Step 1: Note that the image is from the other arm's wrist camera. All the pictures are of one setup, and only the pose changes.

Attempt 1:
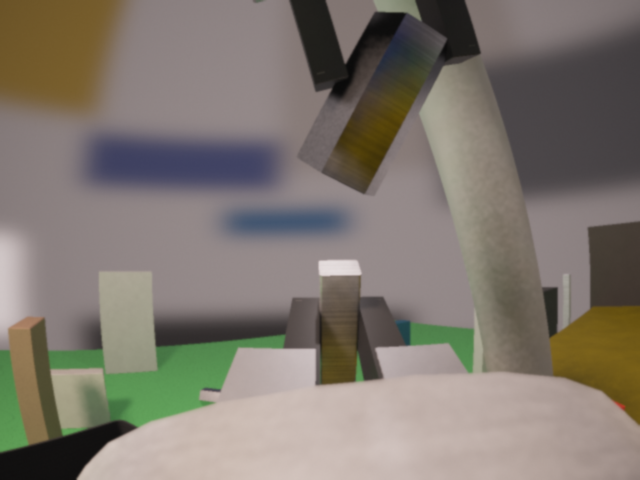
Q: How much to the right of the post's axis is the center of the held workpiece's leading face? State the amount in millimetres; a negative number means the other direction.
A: -1.1

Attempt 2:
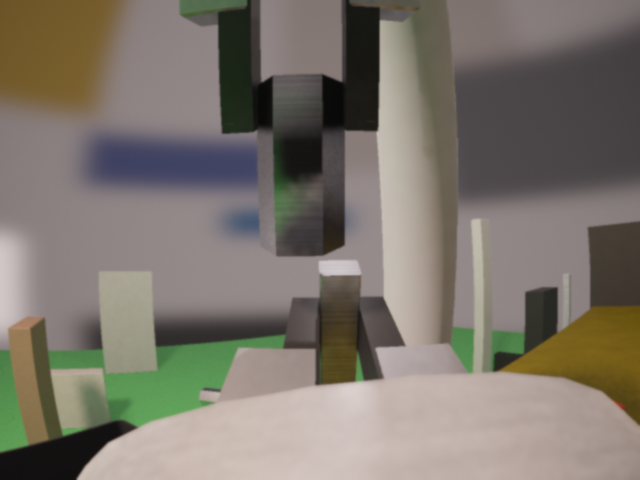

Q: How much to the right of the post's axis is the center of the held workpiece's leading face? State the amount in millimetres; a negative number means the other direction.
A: -11.5

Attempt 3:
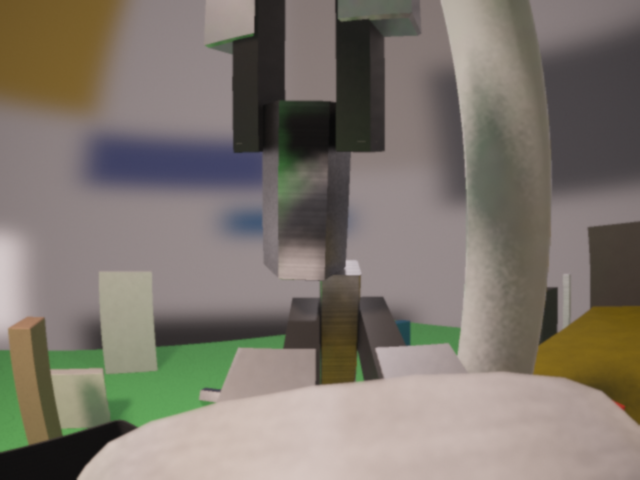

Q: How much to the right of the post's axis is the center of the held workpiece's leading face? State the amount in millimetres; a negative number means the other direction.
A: -11.0

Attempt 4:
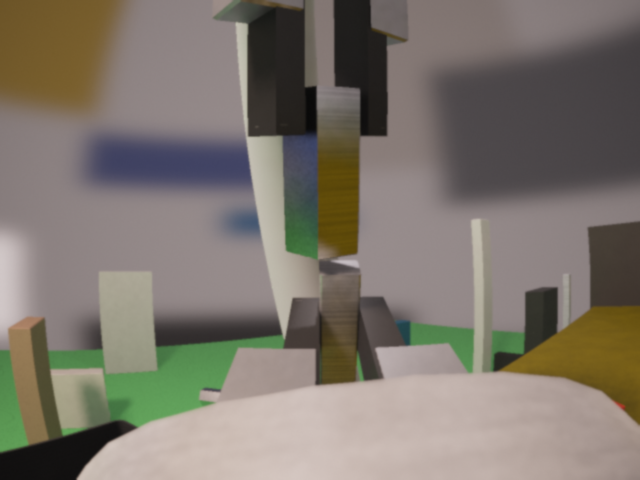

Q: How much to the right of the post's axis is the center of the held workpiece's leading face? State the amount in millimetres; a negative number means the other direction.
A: -5.1
